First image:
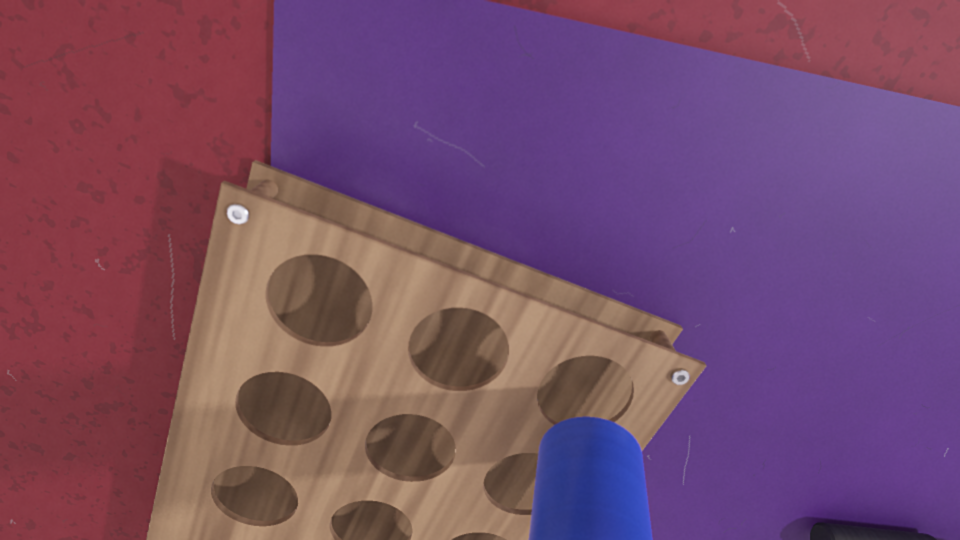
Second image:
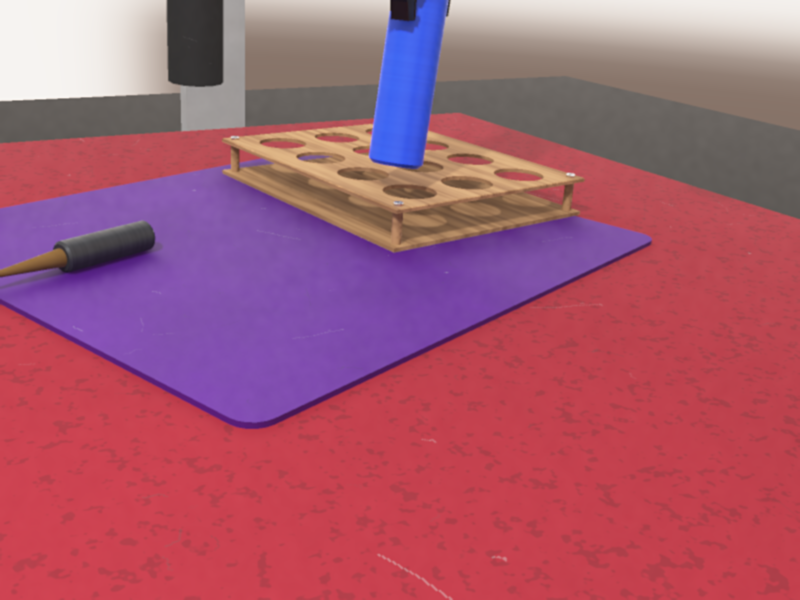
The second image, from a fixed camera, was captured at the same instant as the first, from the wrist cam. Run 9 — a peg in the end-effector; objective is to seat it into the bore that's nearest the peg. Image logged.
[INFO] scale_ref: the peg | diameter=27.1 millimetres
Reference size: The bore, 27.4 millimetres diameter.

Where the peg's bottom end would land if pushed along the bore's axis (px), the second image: [393, 188]
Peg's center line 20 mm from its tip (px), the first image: [589, 513]
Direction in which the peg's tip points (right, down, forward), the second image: [-0.15, 0.97, 0.21]

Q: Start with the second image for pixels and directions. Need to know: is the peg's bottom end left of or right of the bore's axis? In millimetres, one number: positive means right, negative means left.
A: -8.1

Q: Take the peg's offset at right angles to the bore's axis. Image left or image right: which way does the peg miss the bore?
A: Image left
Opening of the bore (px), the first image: [585, 395]
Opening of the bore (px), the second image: [409, 191]
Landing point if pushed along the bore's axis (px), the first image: [582, 420]
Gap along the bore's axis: 11.8 mm
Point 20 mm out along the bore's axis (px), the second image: [412, 151]

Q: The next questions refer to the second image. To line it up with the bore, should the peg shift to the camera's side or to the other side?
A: the camera's side
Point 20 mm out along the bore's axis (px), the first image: [599, 448]
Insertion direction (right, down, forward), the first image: [0.00, -0.44, 0.90]

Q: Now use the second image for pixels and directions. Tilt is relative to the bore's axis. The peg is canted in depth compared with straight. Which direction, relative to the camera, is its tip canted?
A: Toward the camera

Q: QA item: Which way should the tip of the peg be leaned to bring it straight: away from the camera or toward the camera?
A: The tip should be leaned 9° away from the camera.
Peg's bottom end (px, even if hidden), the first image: [589, 450]
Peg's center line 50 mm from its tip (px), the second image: [410, 62]
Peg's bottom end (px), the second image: [395, 165]
